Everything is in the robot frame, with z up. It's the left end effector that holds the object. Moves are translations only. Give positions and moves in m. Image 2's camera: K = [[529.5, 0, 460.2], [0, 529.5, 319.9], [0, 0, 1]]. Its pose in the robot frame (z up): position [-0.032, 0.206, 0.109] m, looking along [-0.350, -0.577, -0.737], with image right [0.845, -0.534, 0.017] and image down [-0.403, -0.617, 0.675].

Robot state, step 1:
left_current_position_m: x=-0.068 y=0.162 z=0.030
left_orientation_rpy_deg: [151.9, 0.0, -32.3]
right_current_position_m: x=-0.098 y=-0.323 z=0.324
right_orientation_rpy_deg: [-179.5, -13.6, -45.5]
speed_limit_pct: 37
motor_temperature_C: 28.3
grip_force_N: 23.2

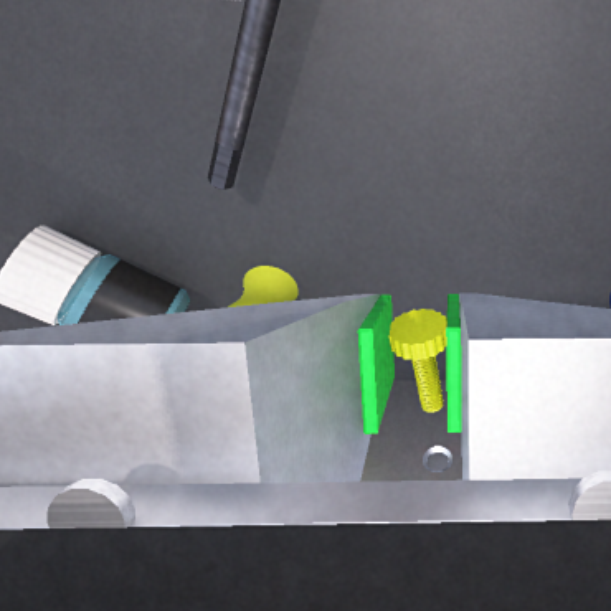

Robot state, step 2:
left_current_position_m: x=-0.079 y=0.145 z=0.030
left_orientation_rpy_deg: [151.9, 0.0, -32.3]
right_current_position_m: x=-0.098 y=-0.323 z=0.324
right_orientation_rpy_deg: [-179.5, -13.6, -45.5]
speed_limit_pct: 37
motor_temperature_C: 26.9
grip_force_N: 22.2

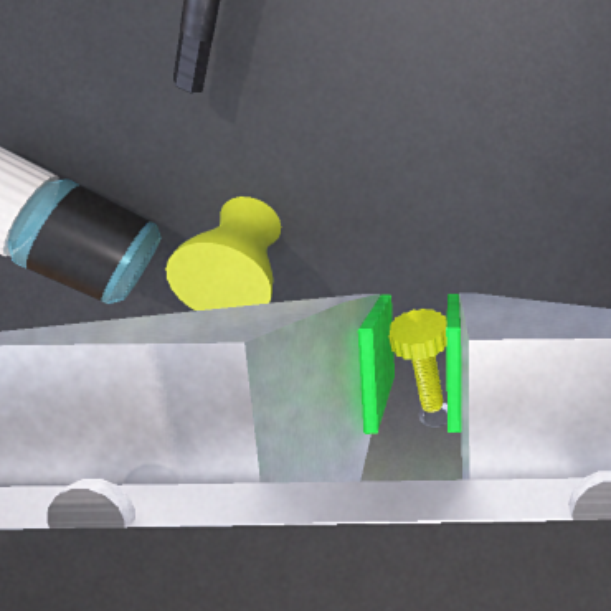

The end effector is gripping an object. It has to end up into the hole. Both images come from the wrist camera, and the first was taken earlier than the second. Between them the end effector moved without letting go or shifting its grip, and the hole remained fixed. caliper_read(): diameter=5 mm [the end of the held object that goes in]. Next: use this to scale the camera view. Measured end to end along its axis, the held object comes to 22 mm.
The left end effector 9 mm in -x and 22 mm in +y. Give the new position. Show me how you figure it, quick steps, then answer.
Now at x=-0.079 y=0.145 z=0.030
Move by x=-0.009 y=0.022 z=0.000
x: -0.079 - 0.009 = -0.088
y: 0.145 + 0.022 = 0.167
z: 0.030 + 0.000 = 0.030
Final answer: x=-0.088 y=0.167 z=0.030
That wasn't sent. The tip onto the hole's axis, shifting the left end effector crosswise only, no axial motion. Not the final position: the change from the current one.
x=0.000 y=0.000 z=-0.006
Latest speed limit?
37%
